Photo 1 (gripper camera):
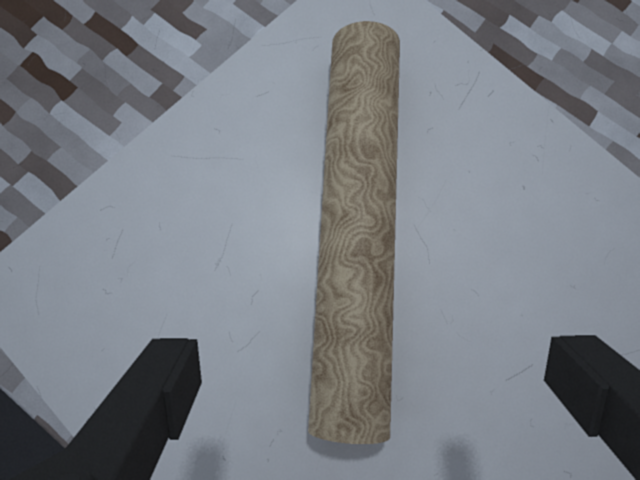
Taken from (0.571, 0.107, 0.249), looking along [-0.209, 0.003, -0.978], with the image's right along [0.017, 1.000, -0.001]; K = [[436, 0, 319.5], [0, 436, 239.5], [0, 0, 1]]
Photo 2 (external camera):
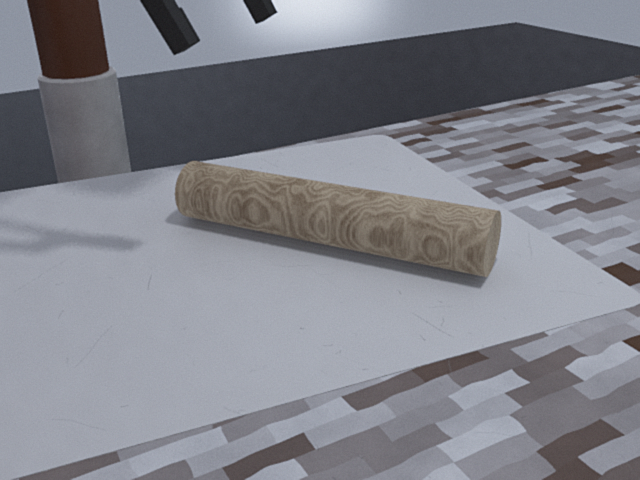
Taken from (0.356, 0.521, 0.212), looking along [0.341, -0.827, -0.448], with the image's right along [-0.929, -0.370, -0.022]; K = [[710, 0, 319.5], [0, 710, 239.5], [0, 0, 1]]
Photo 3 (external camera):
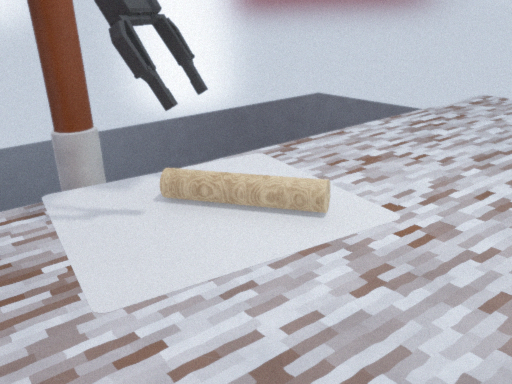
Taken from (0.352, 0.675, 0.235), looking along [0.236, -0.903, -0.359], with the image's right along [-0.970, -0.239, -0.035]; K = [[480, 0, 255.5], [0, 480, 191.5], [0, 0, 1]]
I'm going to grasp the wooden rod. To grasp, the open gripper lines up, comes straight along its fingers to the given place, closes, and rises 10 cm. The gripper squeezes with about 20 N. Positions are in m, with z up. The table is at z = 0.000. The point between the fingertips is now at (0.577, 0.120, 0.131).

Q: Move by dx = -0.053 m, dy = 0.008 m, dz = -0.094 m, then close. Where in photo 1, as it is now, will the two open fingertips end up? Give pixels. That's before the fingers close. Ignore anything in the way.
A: (271, 237) and (453, 236)

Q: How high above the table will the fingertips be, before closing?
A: 0.037 m

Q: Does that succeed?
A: No
